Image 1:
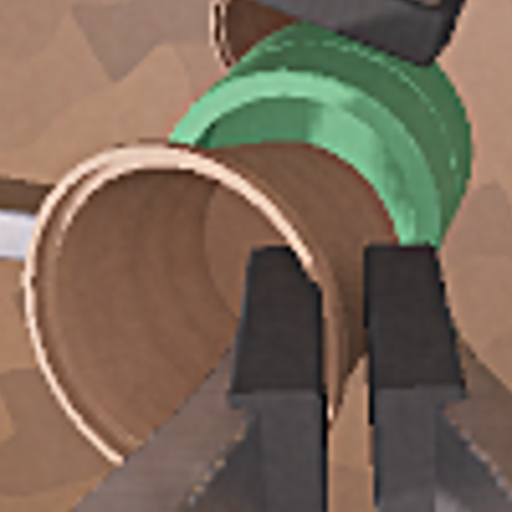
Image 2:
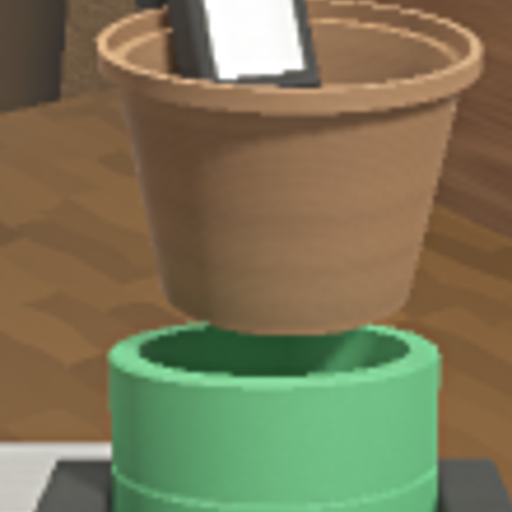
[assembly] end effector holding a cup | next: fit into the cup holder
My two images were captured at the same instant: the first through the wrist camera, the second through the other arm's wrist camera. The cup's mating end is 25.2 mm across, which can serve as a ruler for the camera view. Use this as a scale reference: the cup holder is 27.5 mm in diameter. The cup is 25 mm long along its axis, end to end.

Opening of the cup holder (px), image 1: (294, 212)
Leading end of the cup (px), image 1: (299, 251)
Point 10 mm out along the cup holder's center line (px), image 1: (270, 246)
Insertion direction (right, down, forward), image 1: [0.23, -0.37, 0.90]
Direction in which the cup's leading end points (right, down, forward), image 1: [0.46, -0.28, 0.85]
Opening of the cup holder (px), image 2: (273, 347)
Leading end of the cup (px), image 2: (285, 282)
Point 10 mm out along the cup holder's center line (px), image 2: (272, 248)
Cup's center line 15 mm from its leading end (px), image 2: (287, 141)
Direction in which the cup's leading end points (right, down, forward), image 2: [-0.01, 0.87, 0.49]
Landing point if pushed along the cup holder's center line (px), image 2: (286, 342)
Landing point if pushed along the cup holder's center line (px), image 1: (312, 230)
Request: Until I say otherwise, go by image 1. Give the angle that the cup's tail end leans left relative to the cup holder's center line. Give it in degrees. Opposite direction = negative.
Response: 14
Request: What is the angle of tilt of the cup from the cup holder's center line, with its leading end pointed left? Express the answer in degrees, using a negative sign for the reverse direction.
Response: -14
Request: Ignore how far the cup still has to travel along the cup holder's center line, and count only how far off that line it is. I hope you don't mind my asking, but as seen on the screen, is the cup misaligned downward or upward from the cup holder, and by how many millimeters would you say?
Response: Downward, 2.0 mm
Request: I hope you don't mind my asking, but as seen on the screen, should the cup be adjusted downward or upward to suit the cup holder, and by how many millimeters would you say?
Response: Upward, 2.0 mm
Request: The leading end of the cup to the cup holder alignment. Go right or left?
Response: Left
